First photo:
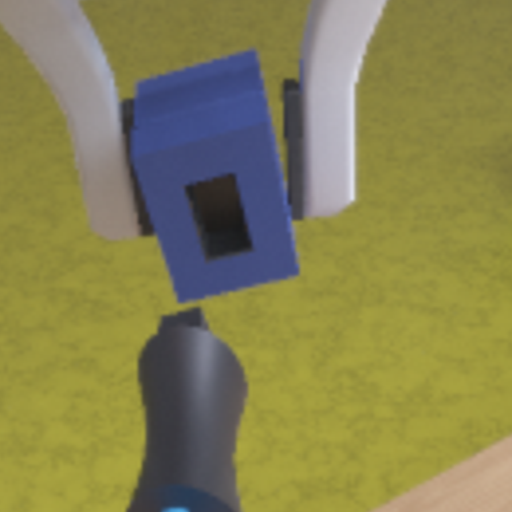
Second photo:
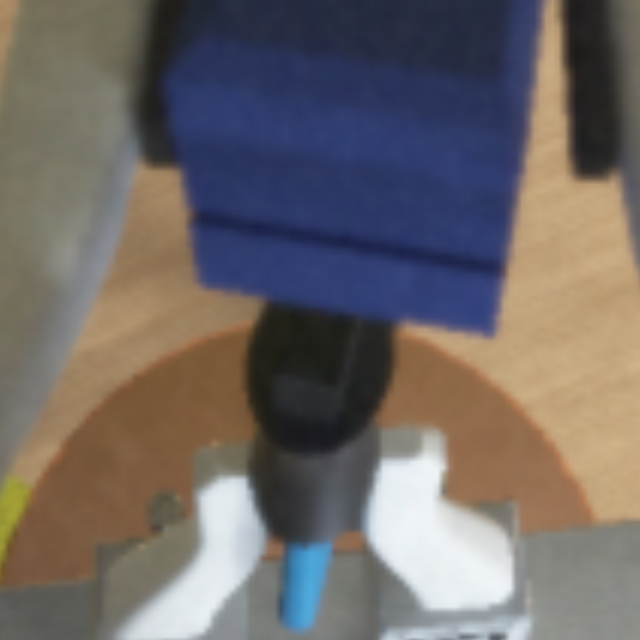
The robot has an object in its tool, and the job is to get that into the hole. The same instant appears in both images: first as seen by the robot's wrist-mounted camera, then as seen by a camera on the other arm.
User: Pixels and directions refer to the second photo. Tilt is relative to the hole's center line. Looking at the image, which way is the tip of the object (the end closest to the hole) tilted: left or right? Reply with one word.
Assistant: right

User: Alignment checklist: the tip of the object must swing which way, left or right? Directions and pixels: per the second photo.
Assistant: left

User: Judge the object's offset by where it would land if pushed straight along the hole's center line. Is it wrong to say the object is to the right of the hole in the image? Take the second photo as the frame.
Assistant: Yes
